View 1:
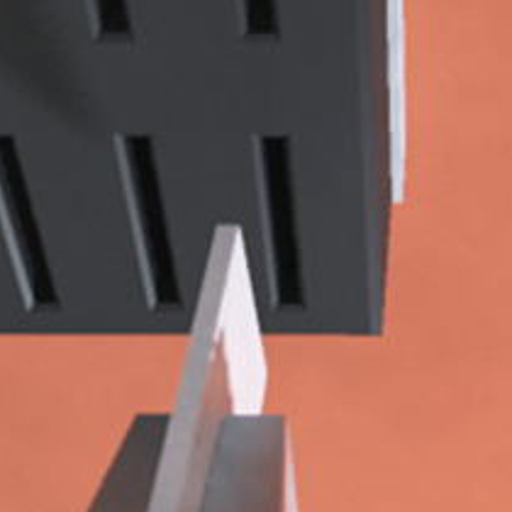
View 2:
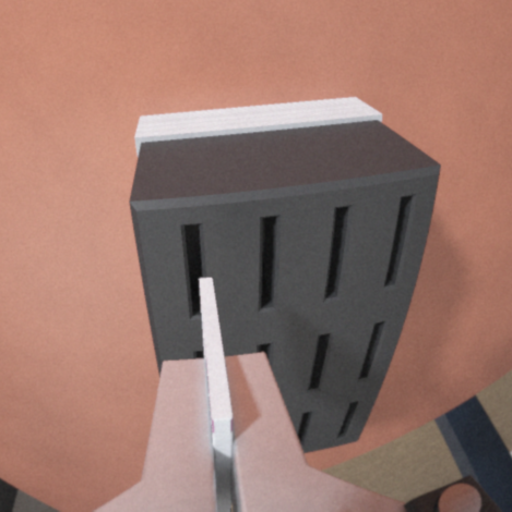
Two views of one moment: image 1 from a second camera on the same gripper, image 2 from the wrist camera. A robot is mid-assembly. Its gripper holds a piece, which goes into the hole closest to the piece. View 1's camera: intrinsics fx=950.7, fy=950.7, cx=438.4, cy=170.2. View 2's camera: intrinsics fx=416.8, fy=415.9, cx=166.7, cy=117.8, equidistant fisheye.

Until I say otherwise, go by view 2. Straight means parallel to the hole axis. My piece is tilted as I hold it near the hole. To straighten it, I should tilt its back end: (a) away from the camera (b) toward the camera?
a
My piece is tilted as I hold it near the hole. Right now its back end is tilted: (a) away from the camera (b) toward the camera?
b
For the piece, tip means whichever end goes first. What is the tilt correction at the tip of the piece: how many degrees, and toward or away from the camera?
10° toward the camera
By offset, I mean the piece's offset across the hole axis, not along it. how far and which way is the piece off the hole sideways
1.5 mm right
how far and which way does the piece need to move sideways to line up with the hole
1.5 mm left
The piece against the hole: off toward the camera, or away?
away
